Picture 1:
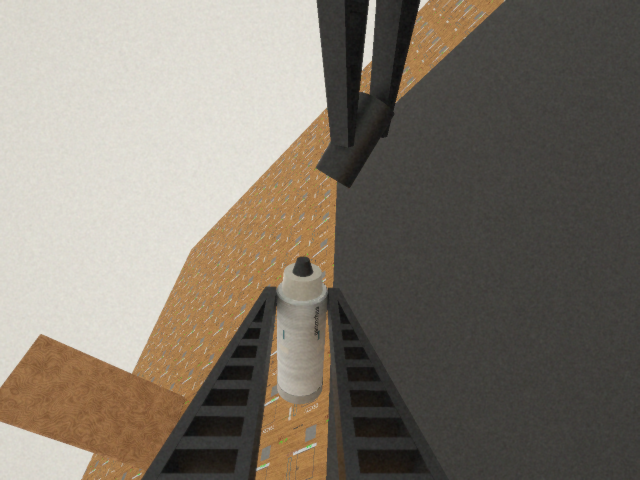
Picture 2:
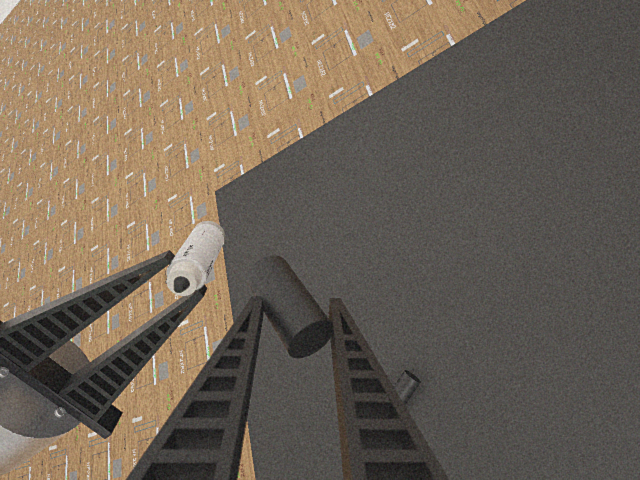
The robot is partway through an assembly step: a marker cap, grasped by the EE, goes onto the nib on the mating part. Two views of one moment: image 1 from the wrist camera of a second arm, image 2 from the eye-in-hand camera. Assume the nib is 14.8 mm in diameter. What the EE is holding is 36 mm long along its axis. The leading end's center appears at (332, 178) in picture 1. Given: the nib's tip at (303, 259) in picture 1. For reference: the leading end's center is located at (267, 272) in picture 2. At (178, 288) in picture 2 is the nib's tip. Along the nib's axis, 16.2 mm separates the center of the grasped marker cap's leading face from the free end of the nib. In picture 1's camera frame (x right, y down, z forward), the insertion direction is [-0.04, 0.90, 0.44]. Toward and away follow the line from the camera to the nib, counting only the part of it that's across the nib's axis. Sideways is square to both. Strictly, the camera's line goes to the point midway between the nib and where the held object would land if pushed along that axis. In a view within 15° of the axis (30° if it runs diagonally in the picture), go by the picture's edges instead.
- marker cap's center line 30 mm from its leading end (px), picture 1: (369, 115)
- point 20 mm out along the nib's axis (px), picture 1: (304, 205)
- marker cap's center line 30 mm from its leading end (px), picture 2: (303, 327)
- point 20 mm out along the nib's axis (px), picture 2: (163, 315)
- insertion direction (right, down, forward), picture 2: [-0.04, -0.40, 0.92]
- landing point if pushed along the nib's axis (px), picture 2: (270, 254)
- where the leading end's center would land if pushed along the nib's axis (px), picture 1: (330, 213)

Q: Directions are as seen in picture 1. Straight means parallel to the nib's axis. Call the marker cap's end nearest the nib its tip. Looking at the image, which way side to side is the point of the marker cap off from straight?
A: Left

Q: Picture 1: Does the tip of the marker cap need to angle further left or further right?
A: Further right

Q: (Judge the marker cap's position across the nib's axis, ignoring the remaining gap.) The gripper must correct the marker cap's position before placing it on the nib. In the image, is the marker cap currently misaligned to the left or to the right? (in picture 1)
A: To the right

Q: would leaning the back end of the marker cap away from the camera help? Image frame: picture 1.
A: no

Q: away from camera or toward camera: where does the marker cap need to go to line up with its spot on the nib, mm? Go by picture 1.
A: toward camera, 43 mm

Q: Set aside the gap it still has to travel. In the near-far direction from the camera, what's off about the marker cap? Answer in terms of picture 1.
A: It's too far from the camera.

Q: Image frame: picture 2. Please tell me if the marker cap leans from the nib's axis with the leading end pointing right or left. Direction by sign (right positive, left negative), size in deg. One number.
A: -32
